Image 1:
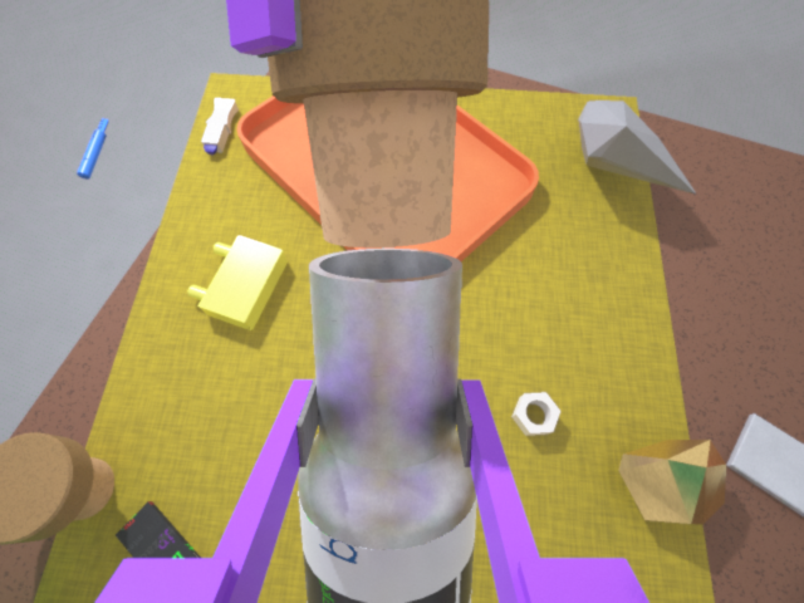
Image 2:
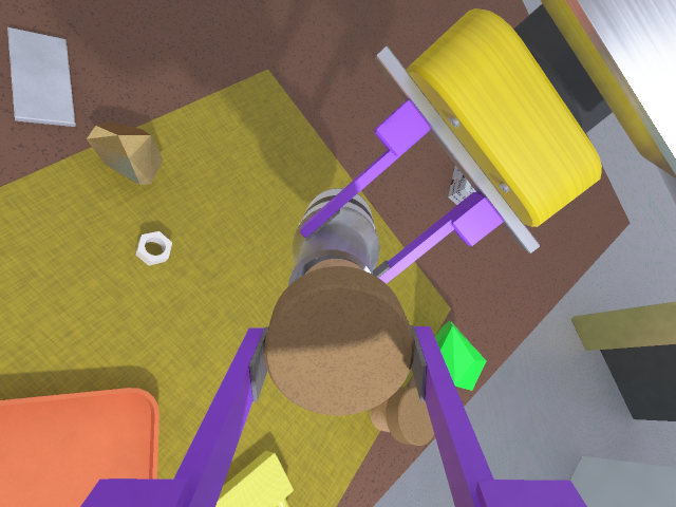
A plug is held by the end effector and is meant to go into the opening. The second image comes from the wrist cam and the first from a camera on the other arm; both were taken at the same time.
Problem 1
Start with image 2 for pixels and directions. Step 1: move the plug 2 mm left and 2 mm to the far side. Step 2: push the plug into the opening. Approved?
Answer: No. Tilt the plug's back end 3.5 deg left, pivoting on its leading end. Then make that move, and guide it straight in.
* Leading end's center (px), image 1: (387, 232)
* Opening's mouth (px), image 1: (385, 262)
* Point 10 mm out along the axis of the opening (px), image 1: (385, 219)
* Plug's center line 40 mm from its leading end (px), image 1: (377, 27)
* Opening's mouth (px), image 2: (331, 291)
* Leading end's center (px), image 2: (335, 293)
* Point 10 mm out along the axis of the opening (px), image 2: (330, 301)
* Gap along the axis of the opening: 7 mm
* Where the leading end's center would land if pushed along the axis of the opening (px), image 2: (336, 285)
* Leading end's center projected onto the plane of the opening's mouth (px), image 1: (387, 265)
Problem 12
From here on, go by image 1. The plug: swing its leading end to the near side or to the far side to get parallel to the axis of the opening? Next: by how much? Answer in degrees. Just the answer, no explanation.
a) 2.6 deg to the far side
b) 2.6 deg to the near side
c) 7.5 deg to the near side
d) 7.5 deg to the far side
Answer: b
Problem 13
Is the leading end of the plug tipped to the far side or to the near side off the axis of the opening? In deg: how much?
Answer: Far side, 2.6 deg
